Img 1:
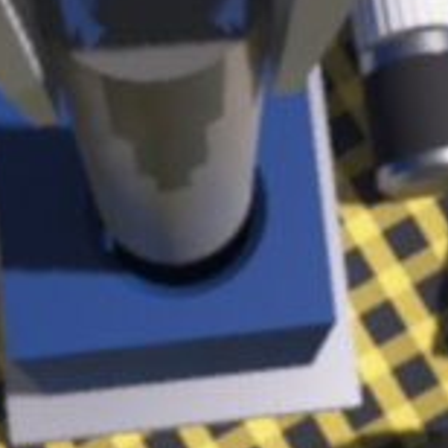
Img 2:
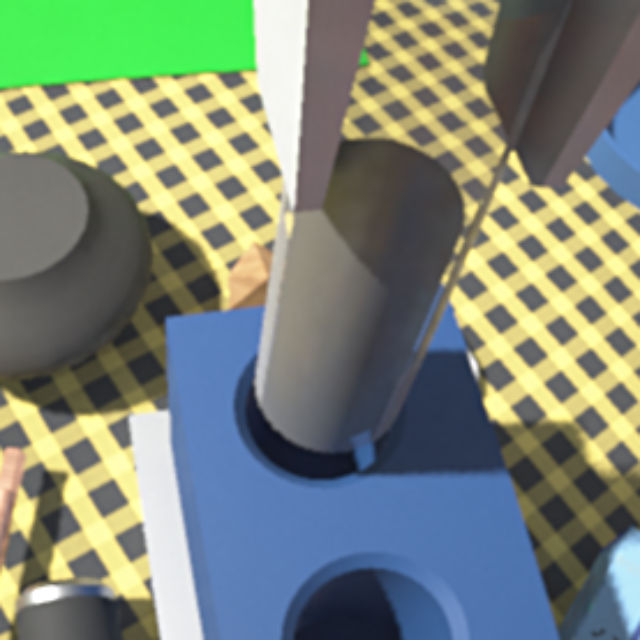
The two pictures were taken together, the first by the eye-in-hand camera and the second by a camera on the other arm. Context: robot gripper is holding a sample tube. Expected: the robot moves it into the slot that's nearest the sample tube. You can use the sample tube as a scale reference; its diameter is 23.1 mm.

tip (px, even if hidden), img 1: (173,188)
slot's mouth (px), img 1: (175,207)
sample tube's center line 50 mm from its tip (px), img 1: (162,76)
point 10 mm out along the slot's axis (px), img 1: (174,191)
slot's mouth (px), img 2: (320,407)
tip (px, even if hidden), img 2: (328,387)
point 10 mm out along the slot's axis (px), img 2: (328,378)
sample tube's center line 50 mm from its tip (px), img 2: (389,177)
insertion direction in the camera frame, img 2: [-0.05, 0.57, 0.82]
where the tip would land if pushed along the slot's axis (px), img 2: (321,411)
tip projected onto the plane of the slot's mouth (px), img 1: (174,202)
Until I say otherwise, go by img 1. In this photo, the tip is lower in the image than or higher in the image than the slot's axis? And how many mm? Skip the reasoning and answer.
higher, 0.8 mm
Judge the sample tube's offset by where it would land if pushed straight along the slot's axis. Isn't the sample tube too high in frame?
Yes
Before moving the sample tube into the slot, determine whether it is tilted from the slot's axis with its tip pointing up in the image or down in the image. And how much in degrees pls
0°
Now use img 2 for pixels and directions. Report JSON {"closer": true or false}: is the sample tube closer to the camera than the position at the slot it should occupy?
{"closer": true}
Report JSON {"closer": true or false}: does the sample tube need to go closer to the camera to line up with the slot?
{"closer": false}
